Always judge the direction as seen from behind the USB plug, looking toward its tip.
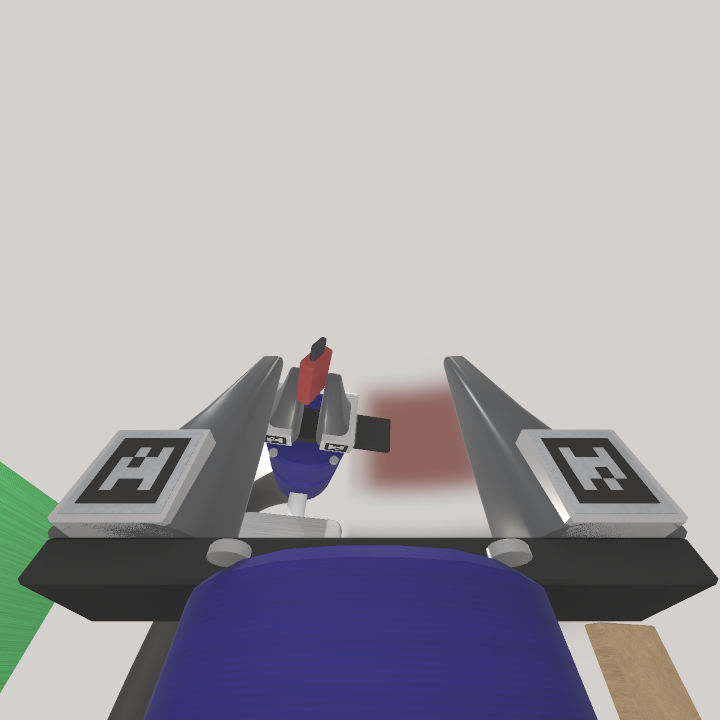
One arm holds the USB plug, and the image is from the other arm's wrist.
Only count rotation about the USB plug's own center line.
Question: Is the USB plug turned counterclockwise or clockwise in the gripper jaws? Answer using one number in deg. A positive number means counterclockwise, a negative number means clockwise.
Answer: 27

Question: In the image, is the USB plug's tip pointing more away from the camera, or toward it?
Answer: toward

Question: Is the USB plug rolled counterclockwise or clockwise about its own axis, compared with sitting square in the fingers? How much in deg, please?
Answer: counterclockwise, 27°
